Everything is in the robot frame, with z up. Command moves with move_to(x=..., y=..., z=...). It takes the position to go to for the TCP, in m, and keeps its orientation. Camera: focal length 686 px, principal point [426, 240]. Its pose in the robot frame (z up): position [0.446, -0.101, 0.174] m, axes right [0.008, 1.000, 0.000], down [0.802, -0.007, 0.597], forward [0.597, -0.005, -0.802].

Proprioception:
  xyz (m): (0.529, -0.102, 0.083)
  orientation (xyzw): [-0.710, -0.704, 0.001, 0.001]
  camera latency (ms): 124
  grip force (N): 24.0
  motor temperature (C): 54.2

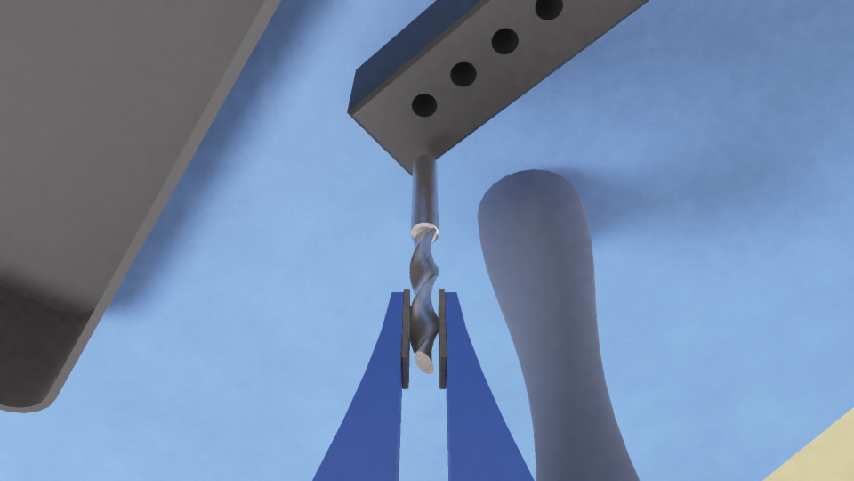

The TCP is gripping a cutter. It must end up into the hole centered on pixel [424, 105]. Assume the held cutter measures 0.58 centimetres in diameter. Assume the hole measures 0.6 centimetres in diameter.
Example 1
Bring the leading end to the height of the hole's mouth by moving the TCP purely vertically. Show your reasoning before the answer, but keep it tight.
Now at (0.529, -0.102, 0.083)
Move by (0.000, 0.000, -0.007)
x: 0.529 + 0.000 = 0.529
y: -0.102 + 0.000 = -0.102
z: 0.083 - 0.007 = 0.076
=> move_to(x=0.529, y=-0.102, z=0.076)
